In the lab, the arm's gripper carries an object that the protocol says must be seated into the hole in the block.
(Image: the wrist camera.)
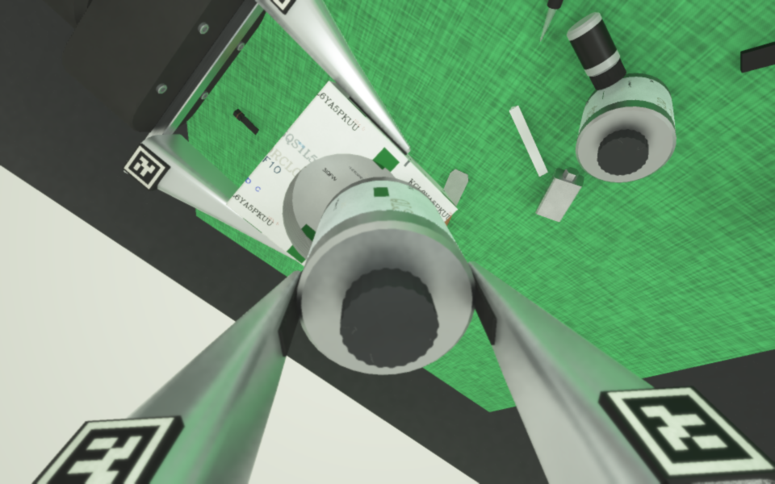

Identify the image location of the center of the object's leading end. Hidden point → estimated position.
[380, 236]

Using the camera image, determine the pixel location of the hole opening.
[346, 217]

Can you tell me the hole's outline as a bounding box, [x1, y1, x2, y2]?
[282, 153, 408, 273]

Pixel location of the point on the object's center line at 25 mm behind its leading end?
[382, 257]

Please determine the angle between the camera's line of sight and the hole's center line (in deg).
19.0

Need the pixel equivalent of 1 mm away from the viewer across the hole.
1.9

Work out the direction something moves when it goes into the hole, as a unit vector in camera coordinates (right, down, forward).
[-0.03, -0.38, 0.93]

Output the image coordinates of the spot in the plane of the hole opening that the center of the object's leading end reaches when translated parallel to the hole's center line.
[380, 235]

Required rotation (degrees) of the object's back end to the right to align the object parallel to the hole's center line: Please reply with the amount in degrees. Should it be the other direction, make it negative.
-1.3

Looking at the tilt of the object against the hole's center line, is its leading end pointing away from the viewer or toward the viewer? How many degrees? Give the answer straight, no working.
0.7 deg toward

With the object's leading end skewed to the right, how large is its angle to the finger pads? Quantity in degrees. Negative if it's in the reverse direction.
-1.2

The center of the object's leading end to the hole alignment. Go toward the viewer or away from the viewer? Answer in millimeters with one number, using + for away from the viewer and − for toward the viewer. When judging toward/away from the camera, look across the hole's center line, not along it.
-7.9

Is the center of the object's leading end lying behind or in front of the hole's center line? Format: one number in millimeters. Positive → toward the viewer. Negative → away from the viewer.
-7.9
